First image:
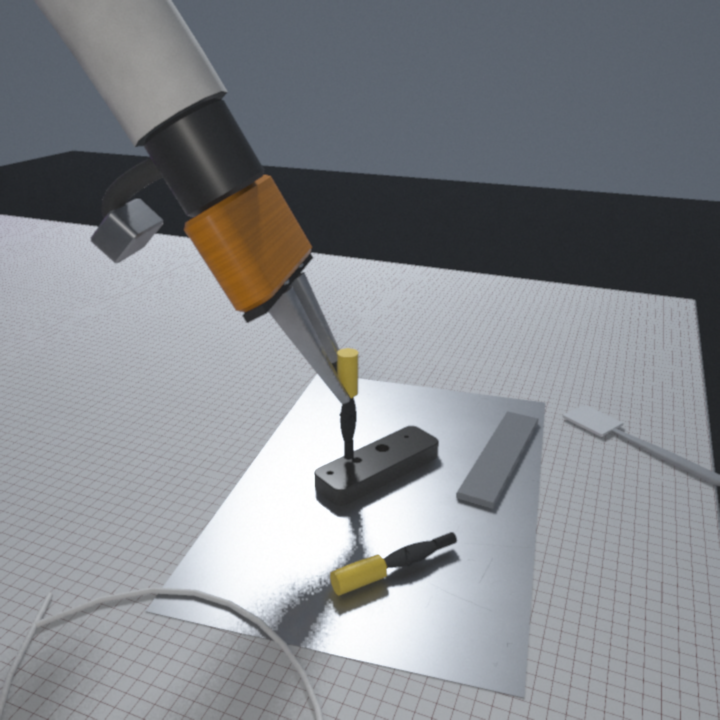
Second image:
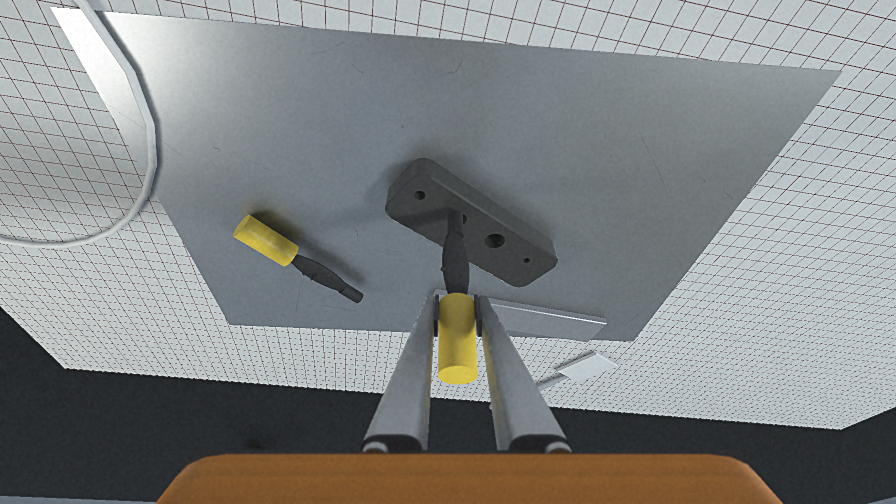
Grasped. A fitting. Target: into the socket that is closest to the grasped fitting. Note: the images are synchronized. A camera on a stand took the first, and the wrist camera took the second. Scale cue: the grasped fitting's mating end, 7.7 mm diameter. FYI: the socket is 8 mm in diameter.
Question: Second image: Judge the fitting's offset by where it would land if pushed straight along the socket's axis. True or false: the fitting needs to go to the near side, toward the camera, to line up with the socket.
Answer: False
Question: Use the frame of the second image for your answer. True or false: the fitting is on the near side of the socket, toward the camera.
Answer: True
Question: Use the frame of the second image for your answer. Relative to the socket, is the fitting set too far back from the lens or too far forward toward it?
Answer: Too far forward toward the lens, 5.7 mm.
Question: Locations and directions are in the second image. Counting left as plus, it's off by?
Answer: 2.1 mm
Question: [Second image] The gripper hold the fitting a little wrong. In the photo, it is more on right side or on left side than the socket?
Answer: Left side
